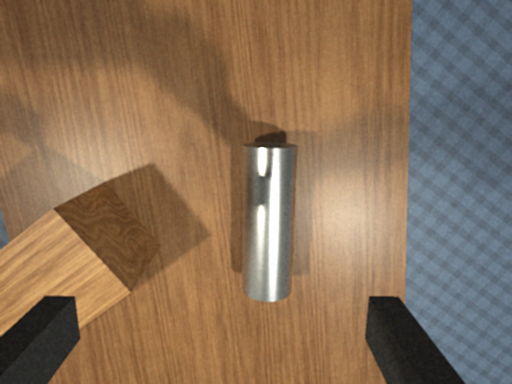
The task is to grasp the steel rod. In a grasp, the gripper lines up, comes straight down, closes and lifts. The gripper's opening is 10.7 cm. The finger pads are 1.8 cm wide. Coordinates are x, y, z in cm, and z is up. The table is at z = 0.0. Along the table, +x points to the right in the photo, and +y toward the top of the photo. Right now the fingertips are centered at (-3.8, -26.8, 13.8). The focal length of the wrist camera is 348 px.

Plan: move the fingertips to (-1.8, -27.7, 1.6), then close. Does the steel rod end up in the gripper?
Yes

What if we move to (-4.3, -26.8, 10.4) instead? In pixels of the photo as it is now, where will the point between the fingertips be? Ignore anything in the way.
(218, 272)
